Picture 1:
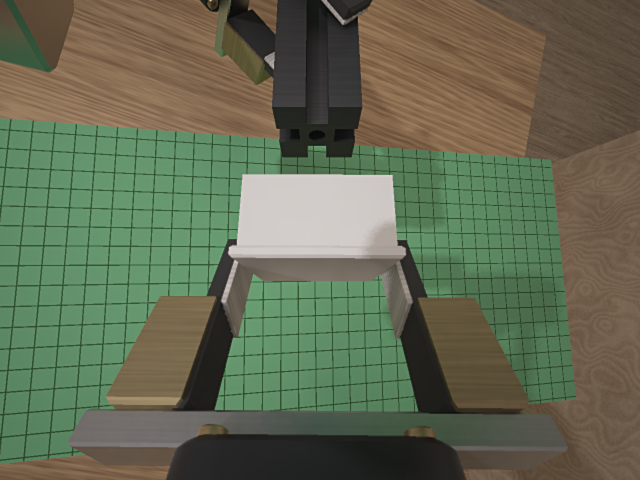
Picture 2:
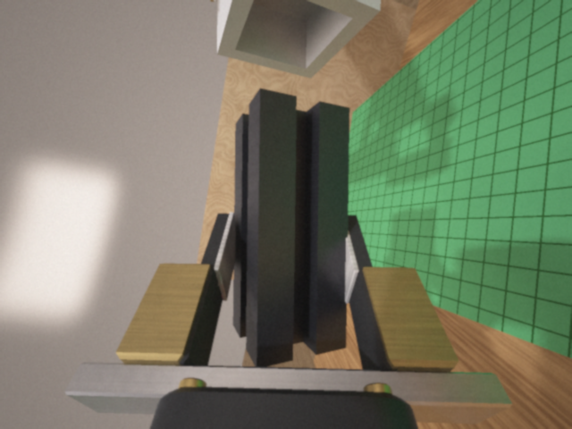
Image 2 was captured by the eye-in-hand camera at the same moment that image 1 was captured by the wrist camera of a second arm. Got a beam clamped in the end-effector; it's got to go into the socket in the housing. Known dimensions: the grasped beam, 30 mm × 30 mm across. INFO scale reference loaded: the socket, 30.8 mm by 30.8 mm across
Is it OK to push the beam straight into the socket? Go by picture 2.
Yes. It's lined up and straight, so guide it straight in.

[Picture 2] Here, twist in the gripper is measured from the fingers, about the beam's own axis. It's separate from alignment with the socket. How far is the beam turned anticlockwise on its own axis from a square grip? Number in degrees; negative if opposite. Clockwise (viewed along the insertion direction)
-24
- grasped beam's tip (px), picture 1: [317, 135]
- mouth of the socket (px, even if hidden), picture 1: [317, 204]
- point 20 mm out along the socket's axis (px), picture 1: [317, 154]
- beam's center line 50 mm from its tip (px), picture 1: [317, 35]
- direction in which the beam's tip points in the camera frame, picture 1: [0.00, 0.96, -0.27]
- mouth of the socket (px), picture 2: [288, 35]
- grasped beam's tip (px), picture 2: [287, 116]
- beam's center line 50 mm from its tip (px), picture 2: [285, 259]
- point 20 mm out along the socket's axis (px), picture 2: [287, 92]
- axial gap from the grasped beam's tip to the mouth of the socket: 28.3 mm
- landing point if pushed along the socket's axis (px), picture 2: [288, 35]
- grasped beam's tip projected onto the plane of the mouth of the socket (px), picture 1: [316, 204]

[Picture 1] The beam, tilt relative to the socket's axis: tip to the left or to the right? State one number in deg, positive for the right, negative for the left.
0
